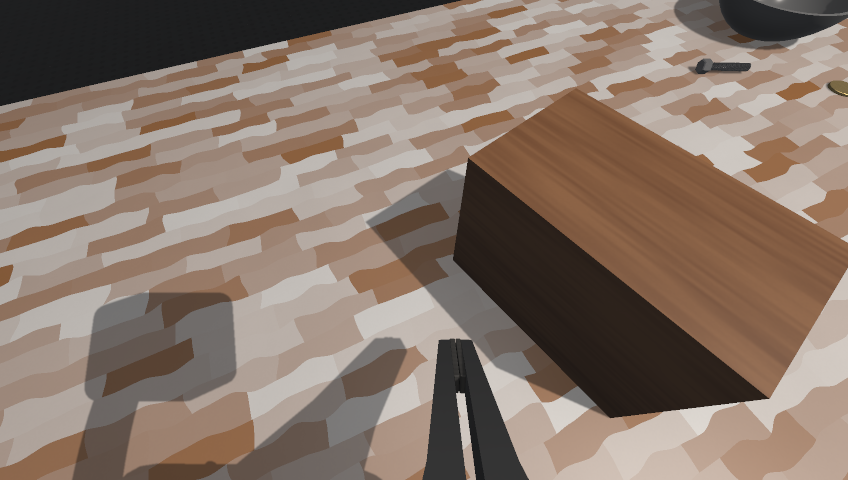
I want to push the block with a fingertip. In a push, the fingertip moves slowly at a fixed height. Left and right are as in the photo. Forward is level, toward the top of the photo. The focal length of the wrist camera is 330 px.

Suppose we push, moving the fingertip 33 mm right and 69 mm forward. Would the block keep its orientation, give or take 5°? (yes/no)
no

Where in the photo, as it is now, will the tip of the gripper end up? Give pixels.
(519, 190)

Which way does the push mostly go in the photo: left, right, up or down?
up

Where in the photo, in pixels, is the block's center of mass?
(593, 256)

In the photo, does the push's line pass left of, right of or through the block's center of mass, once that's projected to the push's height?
Left of it
